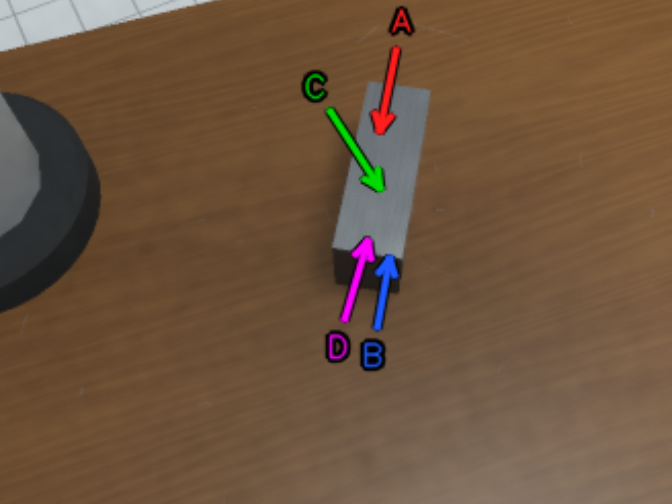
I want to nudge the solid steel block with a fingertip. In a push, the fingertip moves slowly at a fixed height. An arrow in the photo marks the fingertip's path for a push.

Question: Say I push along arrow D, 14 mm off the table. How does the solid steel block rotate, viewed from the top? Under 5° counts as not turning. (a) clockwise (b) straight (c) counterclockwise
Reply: b

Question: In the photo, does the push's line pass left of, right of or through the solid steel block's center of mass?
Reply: Through it

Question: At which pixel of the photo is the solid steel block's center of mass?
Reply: (383, 186)

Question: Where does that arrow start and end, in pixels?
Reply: From (344, 319) to (367, 241)
